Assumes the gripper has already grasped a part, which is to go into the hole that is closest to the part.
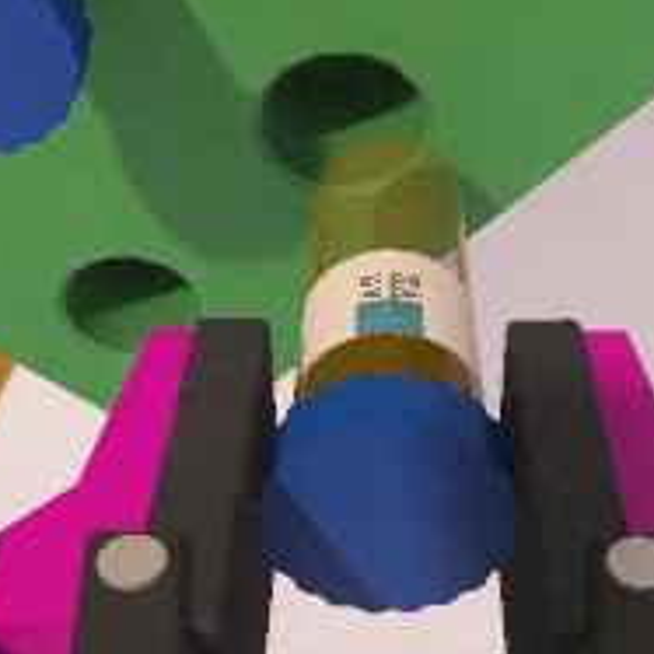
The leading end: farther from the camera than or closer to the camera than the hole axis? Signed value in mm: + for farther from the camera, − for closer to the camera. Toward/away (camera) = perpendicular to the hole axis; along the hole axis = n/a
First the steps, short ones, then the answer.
Leading end at (389, 195), hole at (343, 127)
Gap along the axis ≈ 9.2 mm
Pushed straight in, it lands at (387, 148)
Its miss has a component of 21.4 px farther from the camera
Scale that way ≈ 6.4 px/mm
Offset = 21.4 / 6.4 = 3.3 mm
Answer: 3.3
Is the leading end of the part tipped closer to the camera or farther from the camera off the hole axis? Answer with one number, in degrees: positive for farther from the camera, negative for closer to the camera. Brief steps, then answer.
If it were straight, the part would be seen about 40° from end-on
It's seen about 28° from end-on
Its rear end leans 40 - 28 = 12° closer to the camera, so its leading end points farther from the camera
Answer: 12
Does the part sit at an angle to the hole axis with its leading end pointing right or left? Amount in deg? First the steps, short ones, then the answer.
Leading end at (389, 195)
50 mm back along its center line: (388, 481)
If it were straight, that would be at (402, 561)
The difference has a component of 14.8 px left
At about 11.75 px/mm, that's 14.8 / 11.75 = 1.3 mm
Its rear end leans asin(1.3 / 50) = 1° that way, so its leading end points right
Answer: right, 1 degree
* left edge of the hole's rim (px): (260, 129)
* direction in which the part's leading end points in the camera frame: [0.03, -0.48, 0.87]
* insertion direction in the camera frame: [0.00, -0.66, 0.75]
